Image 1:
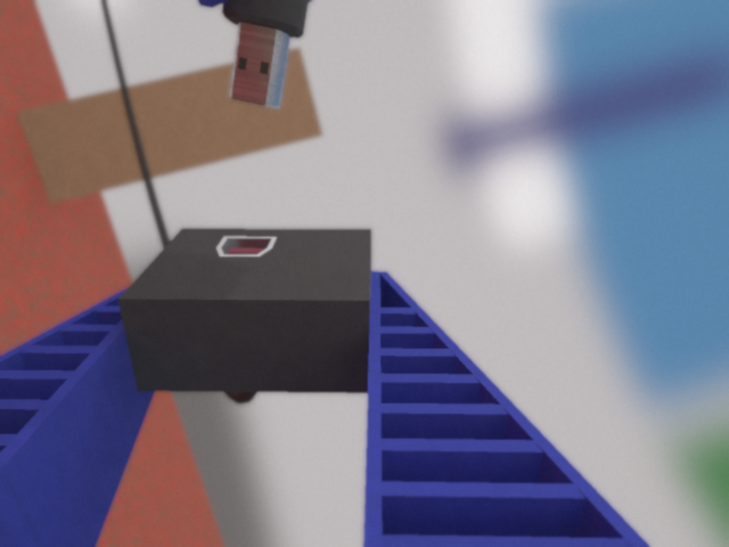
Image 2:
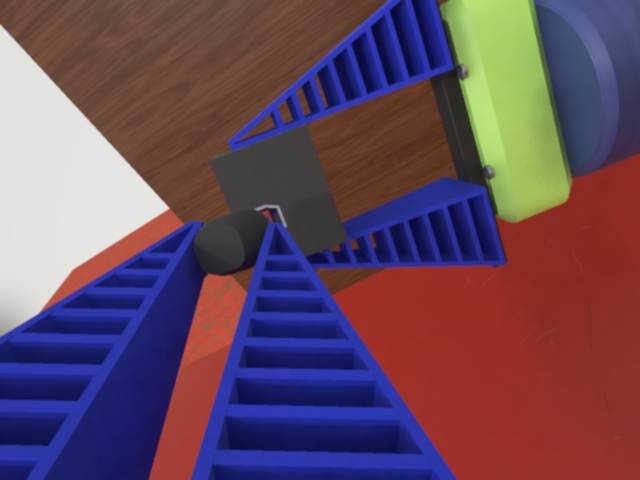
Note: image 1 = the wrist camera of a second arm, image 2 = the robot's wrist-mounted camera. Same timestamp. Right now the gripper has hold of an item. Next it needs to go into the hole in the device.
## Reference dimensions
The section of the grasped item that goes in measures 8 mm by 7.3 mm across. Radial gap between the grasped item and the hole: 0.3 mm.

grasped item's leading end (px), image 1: (253, 103)
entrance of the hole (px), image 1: (245, 246)
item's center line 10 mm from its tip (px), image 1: (261, 40)
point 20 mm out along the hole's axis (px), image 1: (234, 138)
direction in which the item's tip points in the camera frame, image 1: [-0.19, 0.95, 0.24]
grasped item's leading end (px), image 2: (260, 231)
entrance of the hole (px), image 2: (268, 221)
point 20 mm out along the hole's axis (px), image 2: (266, 237)
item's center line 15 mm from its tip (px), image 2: (241, 239)
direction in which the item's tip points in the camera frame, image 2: [0.17, -0.14, 0.98]
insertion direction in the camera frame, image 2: [-0.07, -0.26, 0.96]
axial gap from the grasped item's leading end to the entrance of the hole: 25.9 mm
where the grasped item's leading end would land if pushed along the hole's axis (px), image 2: (263, 210)
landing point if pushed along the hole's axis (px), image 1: (265, 246)
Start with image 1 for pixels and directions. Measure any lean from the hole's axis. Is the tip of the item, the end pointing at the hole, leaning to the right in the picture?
No
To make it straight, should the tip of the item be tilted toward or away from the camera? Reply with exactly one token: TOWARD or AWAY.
AWAY
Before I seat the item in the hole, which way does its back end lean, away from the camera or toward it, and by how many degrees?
Away from the camera, by 8 degrees.
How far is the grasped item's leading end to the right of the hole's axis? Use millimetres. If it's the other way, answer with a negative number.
3.7
